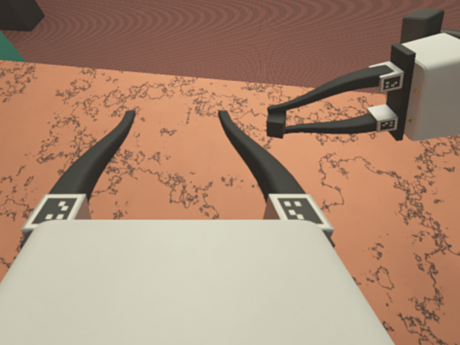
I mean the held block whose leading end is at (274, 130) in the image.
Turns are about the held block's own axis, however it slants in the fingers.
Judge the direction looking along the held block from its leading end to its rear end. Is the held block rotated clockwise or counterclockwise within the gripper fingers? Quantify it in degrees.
Clockwise, 10 deg

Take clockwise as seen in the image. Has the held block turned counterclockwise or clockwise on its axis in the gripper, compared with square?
Clockwise

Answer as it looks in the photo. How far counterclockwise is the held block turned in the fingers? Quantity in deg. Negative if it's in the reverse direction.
-10

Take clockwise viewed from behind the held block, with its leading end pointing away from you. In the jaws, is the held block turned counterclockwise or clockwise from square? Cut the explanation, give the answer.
Counterclockwise
